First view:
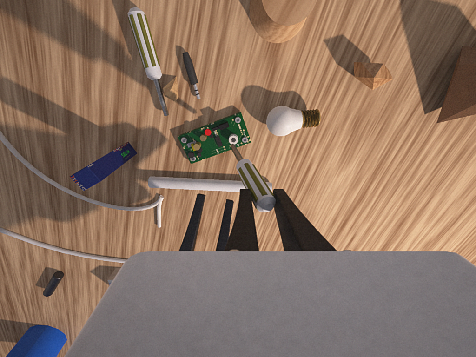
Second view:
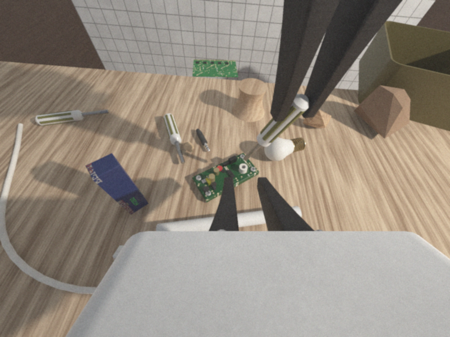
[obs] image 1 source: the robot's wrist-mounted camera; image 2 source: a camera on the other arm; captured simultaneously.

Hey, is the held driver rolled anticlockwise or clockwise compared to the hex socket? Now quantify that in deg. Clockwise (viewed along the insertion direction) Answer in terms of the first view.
Hard to tell from this view: somewhere between 40 degrees clockwise and 7 degrees anticlockwise. I'd look again from closer, or from another side.

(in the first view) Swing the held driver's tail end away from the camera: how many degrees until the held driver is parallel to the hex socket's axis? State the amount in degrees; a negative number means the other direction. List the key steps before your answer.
Tip at x=232, y=145
50 mm back along its center line: x=249, y=175
If it were straight, that would be at x=231, y=166
The difference has a component of 10.5 px further from the camera
At about 1.25 px/mm, that's 10.5 / 1.25 = 8.4 mm
Its tail end leans asin(8.4 / 50) = 10° that way, so its tip points nearer to the camera
Answer: -10

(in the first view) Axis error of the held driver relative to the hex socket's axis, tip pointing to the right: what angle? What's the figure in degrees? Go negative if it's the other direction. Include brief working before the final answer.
Tip at x=232, y=145
50 mm back along its center line: x=249, y=175
If it were straight, that would be at x=231, y=166
The difference has a component of 19.0 px to the right
At about 1.36 px/mm, that's 19.0 / 1.36 = 14.0 mm
Its tail end leans asin(14.0 / 50) = 16° that way, so its tip points to the left
Answer: -16
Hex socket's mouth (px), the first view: x=233, y=140
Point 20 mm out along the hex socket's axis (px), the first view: x=233, y=145
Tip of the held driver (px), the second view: x=245, y=158
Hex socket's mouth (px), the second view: x=243, y=166
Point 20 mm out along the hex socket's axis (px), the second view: x=246, y=155
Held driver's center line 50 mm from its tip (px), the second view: x=272, y=130
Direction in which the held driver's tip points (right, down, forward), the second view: [-0.35, 0.42, 0.84]
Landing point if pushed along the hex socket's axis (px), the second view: x=243, y=167
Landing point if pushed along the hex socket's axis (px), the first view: x=232, y=141

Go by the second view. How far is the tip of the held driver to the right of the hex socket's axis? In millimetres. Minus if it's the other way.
-0.2
